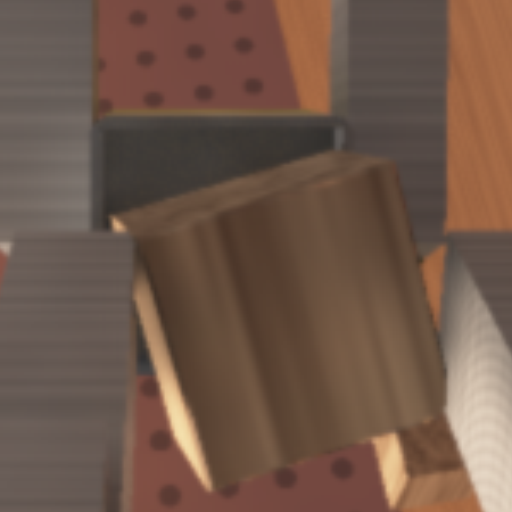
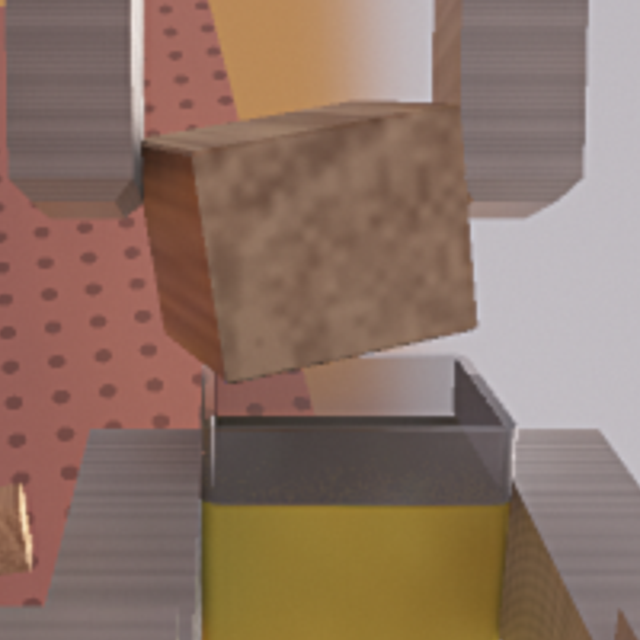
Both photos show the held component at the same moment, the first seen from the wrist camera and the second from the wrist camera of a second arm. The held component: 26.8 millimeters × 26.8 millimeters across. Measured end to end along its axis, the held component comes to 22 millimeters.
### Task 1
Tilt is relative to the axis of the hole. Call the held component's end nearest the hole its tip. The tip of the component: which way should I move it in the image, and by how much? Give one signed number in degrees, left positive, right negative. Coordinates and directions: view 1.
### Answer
-9°
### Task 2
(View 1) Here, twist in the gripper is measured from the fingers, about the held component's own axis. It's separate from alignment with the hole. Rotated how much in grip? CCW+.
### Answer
+16°
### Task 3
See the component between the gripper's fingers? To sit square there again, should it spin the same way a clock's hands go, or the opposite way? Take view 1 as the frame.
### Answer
It should spin the same way as a clock's hands, by 16°.
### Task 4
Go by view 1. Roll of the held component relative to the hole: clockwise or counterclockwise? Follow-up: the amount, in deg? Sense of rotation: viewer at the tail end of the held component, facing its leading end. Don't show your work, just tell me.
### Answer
Counterclockwise, 16°
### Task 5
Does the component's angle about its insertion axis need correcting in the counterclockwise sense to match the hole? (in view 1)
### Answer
No.
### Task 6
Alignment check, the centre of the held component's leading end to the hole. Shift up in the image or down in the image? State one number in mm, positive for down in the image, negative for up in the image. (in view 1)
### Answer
-4.8
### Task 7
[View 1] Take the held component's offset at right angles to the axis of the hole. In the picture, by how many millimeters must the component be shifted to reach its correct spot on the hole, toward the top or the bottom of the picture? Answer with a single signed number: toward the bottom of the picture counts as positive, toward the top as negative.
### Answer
-4.8 mm
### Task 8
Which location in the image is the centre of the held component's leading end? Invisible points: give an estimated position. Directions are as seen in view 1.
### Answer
(253, 293)
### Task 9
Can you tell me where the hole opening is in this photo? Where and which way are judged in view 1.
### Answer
(221, 247)
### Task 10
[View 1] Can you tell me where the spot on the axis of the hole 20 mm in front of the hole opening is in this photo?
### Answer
(229, 271)
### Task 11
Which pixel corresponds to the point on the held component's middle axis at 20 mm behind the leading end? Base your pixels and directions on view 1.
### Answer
(296, 324)
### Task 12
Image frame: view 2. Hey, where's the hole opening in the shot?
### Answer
(346, 388)
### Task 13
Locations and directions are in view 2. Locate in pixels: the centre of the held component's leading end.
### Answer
(311, 333)
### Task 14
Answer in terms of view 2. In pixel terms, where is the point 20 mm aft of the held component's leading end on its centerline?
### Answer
(286, 146)
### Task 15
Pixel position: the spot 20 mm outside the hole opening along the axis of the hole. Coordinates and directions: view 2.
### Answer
(352, 196)
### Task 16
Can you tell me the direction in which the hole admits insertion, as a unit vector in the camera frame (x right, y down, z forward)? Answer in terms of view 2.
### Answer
[0.00, 0.93, 0.36]
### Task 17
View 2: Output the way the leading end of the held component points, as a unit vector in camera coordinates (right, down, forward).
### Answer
[0.15, 0.92, 0.35]
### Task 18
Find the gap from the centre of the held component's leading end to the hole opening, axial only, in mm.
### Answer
4.8 mm
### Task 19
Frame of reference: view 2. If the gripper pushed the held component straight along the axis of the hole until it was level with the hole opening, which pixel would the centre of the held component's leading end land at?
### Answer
(309, 376)
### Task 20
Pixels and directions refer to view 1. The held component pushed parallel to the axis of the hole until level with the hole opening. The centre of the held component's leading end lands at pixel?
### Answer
(251, 287)
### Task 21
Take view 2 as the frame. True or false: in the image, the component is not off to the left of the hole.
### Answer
False
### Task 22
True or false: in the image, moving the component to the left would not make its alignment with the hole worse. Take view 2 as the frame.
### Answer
False
